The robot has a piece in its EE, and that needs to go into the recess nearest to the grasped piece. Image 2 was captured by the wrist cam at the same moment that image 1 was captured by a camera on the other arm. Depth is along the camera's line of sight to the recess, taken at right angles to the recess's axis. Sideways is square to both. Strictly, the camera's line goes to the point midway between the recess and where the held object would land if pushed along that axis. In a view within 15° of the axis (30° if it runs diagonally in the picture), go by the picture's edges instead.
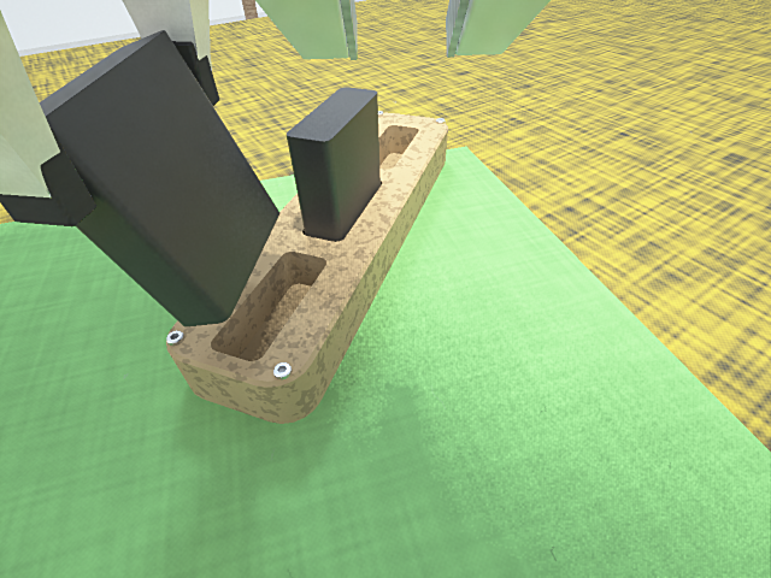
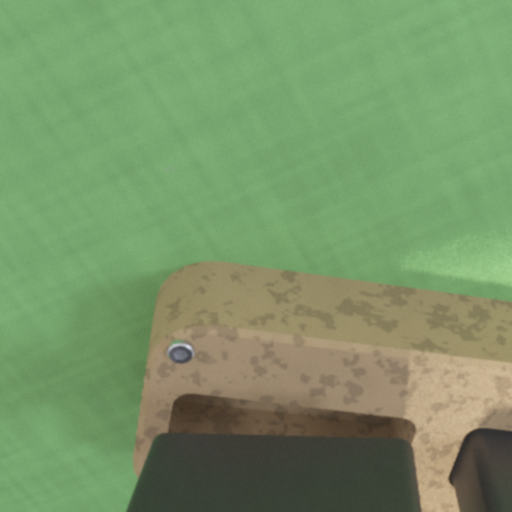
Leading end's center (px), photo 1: [235, 263]
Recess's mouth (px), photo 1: [274, 299]
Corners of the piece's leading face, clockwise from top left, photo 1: [241, 218], [282, 209], [228, 322], [179, 328]
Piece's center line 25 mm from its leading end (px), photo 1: [178, 192]
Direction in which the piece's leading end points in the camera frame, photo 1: [0.32, 0.66, 0.68]
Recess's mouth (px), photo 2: [291, 438]
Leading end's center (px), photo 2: [282, 475]
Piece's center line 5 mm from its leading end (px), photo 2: [280, 491]
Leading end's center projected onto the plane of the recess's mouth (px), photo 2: [280, 410]
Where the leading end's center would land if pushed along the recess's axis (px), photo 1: [249, 301]
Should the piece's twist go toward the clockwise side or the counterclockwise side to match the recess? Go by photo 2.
clockwise
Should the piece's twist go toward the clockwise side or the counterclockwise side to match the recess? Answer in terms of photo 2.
clockwise
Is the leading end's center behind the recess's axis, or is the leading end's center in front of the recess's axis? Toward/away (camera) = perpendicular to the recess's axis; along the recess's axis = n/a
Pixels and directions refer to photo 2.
In front
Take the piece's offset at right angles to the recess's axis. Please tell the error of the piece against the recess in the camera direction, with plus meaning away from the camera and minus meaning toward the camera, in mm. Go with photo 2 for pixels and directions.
-7 mm
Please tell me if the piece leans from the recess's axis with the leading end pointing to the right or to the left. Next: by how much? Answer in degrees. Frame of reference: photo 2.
4° right
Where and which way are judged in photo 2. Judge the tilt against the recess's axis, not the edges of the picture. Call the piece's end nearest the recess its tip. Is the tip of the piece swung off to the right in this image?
Yes.
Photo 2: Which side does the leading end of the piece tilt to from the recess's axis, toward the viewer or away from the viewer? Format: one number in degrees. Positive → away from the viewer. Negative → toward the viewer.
17
